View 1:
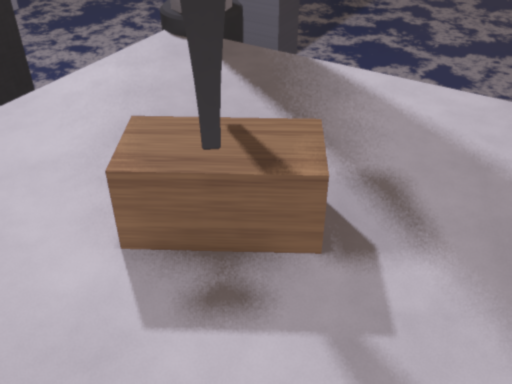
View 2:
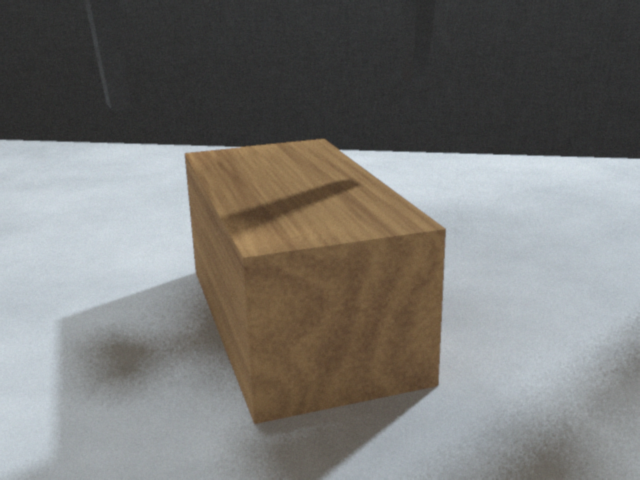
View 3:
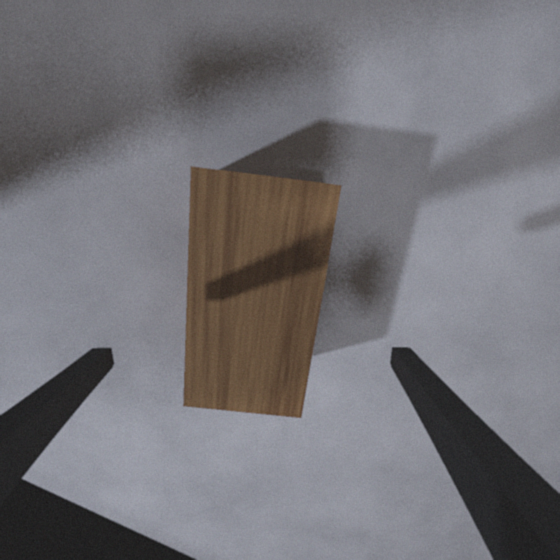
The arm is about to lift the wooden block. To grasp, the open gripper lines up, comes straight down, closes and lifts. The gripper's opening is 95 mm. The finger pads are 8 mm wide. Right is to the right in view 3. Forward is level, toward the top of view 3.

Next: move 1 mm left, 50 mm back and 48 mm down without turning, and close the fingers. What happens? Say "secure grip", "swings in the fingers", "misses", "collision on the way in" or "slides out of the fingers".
slides out of the fingers

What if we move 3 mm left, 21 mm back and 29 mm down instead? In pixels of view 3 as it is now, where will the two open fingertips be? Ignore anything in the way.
(146, 362) and (357, 361)

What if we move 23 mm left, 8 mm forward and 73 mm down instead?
(135, 272) and (306, 272)
